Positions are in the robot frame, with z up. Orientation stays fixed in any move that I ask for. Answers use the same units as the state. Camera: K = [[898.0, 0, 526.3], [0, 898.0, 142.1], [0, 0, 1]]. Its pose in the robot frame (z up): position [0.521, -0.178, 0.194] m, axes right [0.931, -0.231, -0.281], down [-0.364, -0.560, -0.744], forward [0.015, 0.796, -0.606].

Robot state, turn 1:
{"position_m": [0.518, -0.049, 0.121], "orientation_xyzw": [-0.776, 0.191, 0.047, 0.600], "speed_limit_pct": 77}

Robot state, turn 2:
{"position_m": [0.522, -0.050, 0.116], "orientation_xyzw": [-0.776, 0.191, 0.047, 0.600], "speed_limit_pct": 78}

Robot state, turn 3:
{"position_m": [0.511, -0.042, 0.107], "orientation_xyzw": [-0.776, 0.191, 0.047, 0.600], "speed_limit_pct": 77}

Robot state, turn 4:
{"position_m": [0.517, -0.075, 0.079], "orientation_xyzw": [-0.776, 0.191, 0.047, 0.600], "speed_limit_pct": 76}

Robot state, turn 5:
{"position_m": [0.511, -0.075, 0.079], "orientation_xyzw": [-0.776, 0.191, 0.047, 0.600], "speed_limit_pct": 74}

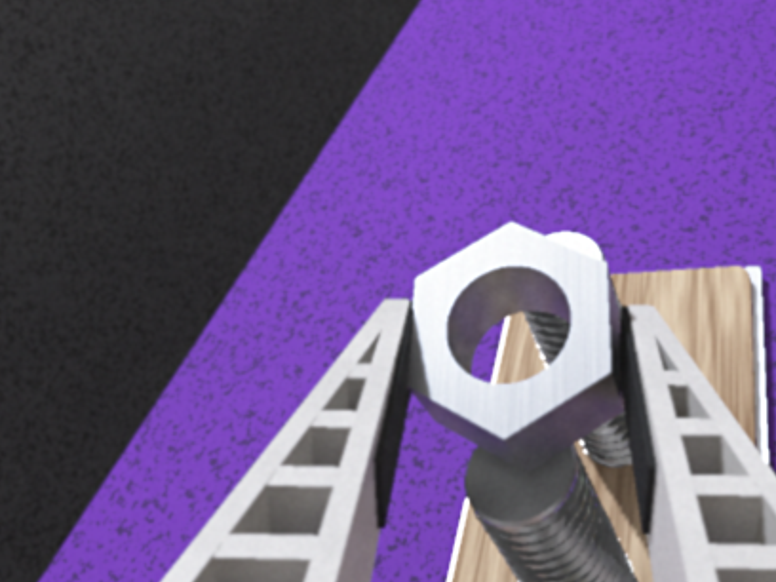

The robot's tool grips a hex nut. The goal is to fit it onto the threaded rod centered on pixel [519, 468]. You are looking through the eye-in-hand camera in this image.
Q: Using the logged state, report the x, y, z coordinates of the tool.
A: [0.511, -0.075, 0.079]
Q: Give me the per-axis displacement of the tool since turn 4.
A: [-0.006, 0.000, 0.000]
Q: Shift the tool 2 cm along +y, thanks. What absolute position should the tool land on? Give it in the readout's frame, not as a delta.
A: [0.511, -0.055, 0.079]
